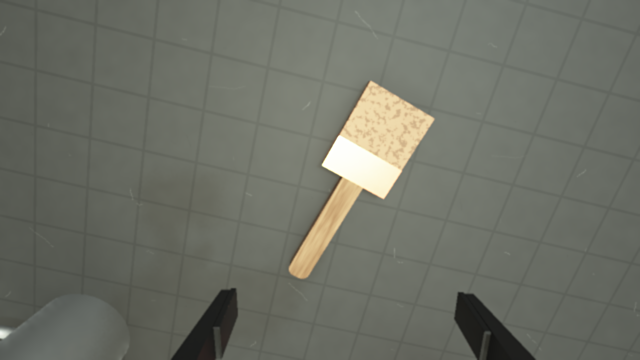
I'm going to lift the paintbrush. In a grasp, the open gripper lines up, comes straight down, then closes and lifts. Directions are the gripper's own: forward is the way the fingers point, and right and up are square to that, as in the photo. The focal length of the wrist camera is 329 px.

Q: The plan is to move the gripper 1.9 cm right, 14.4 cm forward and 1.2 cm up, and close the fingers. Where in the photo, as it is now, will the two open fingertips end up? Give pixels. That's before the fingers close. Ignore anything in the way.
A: (307, 173) and (410, 174)

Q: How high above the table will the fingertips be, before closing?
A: 0.9 cm

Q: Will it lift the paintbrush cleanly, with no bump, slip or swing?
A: Yes.

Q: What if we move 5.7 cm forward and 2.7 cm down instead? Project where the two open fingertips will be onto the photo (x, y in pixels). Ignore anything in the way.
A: (265, 278) and (410, 281)

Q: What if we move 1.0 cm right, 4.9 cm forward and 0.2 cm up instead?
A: (280, 239) and (438, 241)

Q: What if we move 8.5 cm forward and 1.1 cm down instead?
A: (272, 233) and (400, 235)

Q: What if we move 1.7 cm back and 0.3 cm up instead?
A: (223, 326) and (477, 330)

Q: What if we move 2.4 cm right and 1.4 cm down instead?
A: (300, 333) and (512, 337)

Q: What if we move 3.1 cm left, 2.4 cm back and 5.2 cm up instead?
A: (83, 182) and (395, 187)

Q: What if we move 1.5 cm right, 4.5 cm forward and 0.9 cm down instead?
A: (289, 262) and (448, 265)
